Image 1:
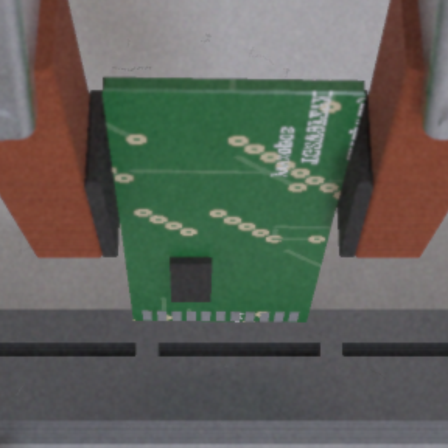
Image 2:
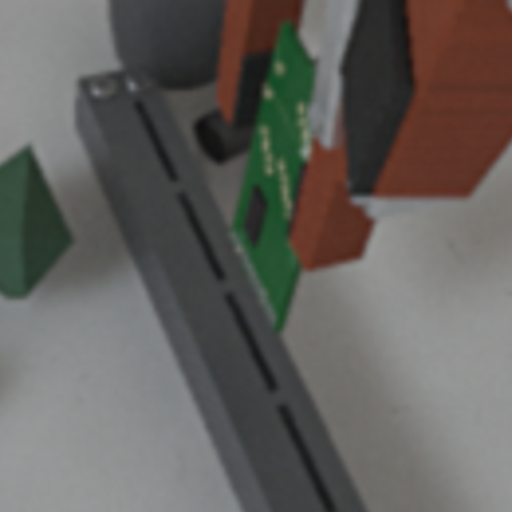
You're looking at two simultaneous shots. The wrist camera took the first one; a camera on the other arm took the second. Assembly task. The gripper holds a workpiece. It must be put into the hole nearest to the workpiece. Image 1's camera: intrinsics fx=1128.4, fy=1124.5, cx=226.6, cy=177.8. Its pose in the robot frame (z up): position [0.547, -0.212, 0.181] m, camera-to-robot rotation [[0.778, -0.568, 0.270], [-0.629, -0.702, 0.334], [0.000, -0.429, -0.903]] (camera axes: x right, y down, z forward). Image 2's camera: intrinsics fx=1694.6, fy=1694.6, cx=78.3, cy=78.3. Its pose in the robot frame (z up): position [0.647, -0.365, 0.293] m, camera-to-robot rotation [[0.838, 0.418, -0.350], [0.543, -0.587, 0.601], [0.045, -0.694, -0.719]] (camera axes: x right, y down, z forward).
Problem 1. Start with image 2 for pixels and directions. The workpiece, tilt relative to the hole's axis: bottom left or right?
Left
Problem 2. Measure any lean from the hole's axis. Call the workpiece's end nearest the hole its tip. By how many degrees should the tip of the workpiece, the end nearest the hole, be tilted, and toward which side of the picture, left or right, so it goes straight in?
2.5° to the right
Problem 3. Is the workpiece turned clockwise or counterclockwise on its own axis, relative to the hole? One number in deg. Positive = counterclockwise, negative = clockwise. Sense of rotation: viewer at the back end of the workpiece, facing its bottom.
0.0
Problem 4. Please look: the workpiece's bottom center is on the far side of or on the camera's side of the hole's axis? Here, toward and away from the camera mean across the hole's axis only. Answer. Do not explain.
Far side
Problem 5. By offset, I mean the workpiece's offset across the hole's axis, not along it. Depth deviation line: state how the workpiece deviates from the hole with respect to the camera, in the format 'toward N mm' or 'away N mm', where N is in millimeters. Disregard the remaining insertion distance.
away 2 mm
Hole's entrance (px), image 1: (239, 349)
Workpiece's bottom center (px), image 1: (220, 316)
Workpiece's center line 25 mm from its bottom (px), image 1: (224, 242)
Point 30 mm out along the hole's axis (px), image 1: (241, 281)
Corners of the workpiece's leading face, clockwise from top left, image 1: (133, 310), (306, 311), (306, 322), (133, 321)
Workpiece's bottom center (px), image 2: (255, 283)
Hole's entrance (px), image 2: (250, 340)
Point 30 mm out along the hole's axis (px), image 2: (269, 247)
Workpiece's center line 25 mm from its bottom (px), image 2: (277, 201)
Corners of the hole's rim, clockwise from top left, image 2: (223, 294), (233, 291), (279, 389), (269, 392)
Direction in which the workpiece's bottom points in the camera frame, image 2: [-0.09, 0.68, 0.73]
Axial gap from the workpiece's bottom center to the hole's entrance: 15 mm
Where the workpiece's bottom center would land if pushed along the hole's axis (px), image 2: (246, 329)
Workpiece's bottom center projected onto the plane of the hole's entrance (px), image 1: (220, 348)
